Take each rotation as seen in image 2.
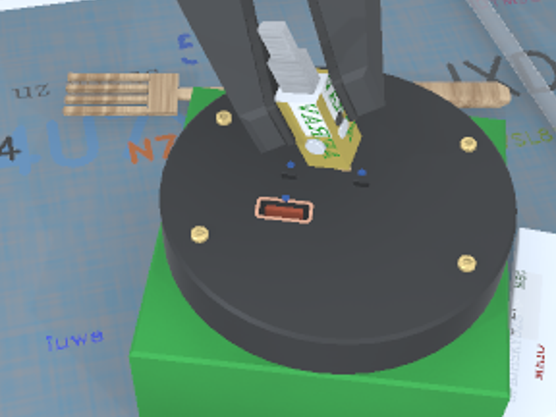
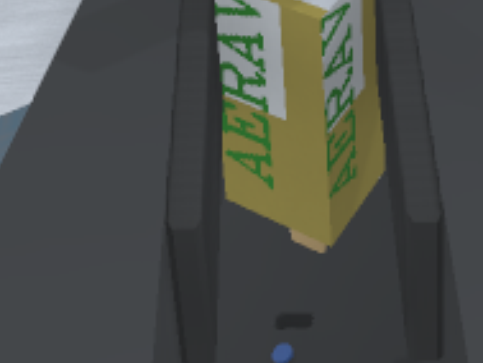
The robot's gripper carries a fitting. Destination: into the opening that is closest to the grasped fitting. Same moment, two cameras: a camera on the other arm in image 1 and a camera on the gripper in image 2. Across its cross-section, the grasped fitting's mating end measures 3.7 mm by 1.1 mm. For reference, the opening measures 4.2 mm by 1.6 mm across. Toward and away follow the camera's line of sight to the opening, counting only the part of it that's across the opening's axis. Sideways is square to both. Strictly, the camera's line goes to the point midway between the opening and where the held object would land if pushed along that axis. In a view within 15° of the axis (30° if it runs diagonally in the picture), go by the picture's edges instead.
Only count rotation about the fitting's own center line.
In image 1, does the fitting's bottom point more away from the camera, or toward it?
away
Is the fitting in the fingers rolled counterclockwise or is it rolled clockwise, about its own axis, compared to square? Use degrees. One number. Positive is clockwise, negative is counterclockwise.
32
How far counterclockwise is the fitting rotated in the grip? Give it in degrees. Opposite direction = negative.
-32
